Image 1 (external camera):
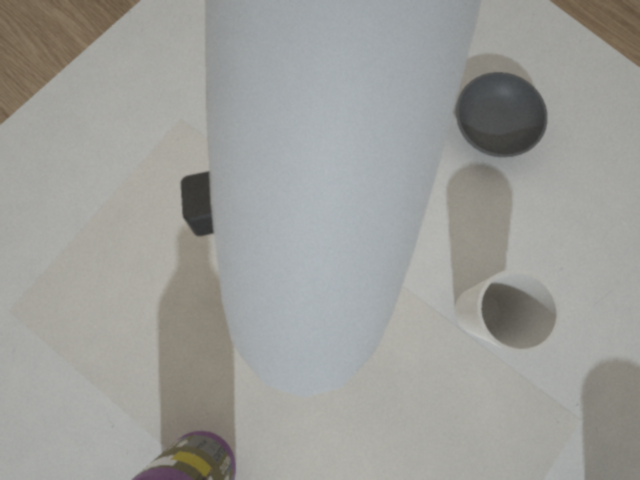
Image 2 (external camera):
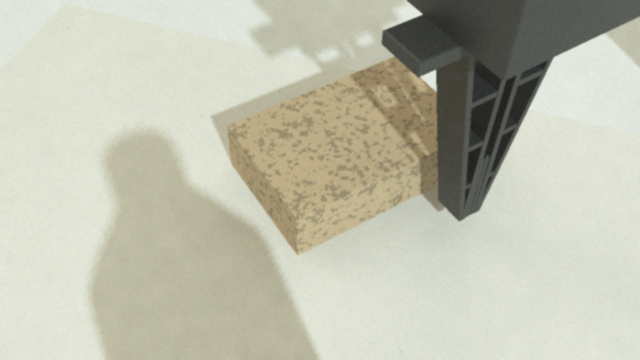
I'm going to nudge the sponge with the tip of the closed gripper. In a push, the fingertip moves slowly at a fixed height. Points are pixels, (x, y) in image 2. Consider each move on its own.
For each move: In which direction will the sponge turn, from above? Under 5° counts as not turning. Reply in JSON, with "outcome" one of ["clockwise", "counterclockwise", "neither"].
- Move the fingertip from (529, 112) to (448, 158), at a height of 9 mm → {"outcome": "clockwise"}
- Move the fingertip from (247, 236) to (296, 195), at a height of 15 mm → {"outcome": "neither"}
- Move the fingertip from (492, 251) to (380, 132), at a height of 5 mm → {"outcome": "counterclockwise"}
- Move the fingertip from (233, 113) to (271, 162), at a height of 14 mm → {"outcome": "counterclockwise"}
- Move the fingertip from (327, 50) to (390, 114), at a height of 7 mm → {"outcome": "clockwise"}
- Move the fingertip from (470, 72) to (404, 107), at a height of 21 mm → {"outcome": "neither"}
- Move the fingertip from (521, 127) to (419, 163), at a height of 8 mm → {"outcome": "clockwise"}
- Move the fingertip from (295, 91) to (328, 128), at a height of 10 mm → {"outcome": "neither"}
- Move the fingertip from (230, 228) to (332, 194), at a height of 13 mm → {"outcome": "counterclockwise"}
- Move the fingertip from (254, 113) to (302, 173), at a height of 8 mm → {"outcome": "counterclockwise"}
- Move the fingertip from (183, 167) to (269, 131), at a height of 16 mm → {"outcome": "clockwise"}
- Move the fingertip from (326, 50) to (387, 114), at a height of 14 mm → {"outcome": "clockwise"}
